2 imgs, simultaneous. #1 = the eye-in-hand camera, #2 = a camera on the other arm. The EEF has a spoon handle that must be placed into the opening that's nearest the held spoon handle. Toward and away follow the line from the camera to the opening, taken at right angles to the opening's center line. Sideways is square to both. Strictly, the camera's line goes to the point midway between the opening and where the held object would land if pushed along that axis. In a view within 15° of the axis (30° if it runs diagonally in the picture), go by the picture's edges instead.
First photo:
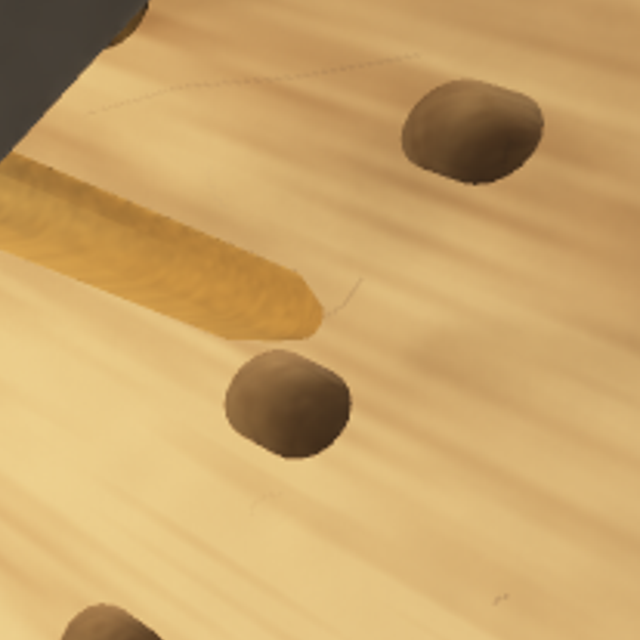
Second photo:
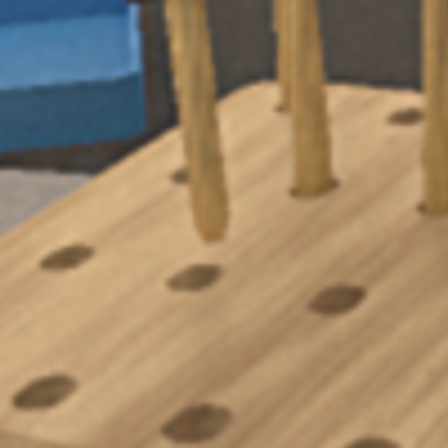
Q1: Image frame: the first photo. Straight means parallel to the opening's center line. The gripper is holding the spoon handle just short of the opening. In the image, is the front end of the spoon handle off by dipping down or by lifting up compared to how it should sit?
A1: up
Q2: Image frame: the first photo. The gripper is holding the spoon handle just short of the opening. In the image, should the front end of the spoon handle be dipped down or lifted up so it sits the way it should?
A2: down
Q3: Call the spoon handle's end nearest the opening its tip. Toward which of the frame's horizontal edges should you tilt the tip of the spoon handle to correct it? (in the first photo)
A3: Toward the bottom edge
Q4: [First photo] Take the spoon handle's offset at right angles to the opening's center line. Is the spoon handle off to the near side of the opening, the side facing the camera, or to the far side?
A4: near
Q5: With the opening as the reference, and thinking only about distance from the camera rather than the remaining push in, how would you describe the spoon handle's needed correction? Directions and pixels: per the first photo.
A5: Further from the camera
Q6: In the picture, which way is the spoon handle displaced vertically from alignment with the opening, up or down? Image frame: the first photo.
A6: Up
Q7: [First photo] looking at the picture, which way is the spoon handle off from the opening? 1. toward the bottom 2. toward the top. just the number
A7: 2
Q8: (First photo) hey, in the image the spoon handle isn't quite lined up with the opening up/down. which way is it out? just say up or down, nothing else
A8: up
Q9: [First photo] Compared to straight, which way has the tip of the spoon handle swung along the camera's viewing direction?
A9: Toward the camera
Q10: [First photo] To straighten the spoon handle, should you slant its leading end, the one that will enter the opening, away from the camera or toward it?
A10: away
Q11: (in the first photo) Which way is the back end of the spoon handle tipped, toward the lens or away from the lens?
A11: Away from the lens
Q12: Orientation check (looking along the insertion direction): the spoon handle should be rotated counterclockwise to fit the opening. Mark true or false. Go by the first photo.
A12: False
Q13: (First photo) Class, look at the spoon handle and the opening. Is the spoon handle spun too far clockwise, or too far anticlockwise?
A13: anticlockwise
